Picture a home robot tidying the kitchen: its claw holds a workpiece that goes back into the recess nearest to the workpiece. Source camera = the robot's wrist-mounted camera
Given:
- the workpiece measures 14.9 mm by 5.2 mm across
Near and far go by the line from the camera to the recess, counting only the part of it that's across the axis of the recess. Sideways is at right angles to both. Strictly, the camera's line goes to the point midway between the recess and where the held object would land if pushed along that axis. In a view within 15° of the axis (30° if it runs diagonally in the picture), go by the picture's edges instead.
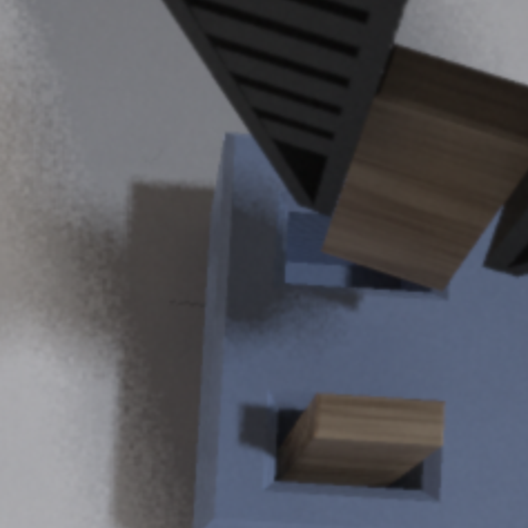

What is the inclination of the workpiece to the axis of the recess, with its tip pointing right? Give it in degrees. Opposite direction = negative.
3
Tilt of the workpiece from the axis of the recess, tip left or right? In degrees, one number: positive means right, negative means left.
3
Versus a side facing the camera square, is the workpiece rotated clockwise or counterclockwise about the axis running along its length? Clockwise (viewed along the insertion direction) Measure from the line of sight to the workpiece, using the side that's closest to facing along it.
counterclockwise
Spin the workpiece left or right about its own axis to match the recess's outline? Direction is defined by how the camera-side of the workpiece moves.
right
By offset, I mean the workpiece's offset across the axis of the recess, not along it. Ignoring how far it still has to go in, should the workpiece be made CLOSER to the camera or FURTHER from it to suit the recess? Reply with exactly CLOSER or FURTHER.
FURTHER
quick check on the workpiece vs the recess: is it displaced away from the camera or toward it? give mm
toward the camera, 5.5 mm
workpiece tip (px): (387, 252)
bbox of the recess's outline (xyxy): [287, 203, 439, 286]
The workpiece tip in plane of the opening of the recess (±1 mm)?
no
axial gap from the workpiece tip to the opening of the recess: 10.4 mm
